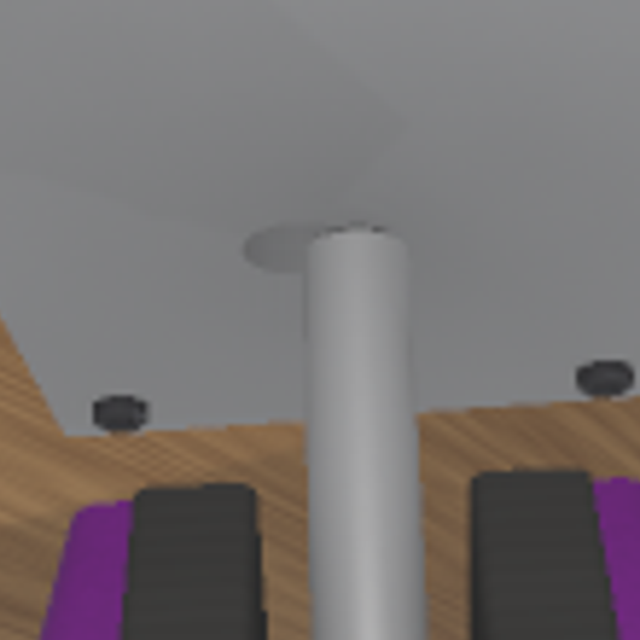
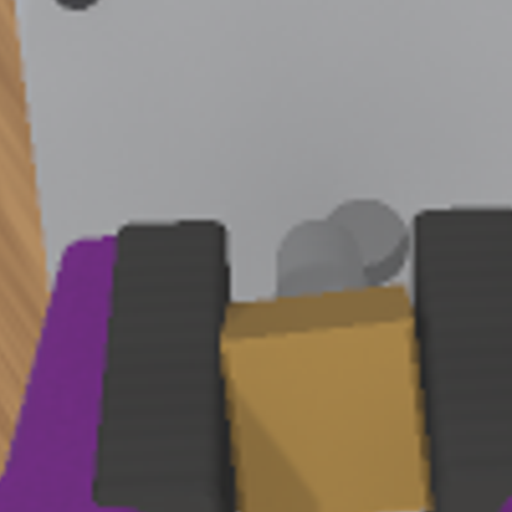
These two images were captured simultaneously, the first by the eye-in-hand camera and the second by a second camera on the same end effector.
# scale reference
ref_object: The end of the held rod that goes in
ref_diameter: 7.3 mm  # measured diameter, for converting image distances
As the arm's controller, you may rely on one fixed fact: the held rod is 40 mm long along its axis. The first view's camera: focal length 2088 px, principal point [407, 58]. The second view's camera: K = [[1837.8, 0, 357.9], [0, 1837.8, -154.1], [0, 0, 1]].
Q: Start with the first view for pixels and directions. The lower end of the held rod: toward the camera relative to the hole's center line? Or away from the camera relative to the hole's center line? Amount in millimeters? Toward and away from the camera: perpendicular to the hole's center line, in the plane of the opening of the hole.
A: Toward, 1 mm
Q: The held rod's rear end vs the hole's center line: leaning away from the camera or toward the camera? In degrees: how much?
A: Away, 1°
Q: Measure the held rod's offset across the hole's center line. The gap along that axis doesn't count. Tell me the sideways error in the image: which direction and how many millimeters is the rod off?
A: Right, 4 mm
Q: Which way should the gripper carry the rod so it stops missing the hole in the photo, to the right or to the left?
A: It should carry it to the left.
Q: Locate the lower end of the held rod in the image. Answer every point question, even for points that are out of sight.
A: [354, 242]
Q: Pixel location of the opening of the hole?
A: [299, 249]
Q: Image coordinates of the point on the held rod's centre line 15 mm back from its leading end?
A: [362, 451]
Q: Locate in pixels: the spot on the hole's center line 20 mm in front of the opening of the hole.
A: [306, 529]
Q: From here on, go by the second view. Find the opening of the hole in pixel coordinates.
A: [363, 243]
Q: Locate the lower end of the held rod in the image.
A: [319, 258]
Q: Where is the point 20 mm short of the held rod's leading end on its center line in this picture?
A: [322, 331]
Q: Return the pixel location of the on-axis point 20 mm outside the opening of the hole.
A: [373, 320]
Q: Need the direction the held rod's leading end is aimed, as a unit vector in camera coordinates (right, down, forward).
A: [-0.03, -0.05, 1.00]
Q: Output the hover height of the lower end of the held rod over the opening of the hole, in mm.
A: 0 mm
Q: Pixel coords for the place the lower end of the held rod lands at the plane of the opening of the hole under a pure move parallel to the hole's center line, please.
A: [319, 258]
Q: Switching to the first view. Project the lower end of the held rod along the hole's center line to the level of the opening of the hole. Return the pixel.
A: [354, 240]
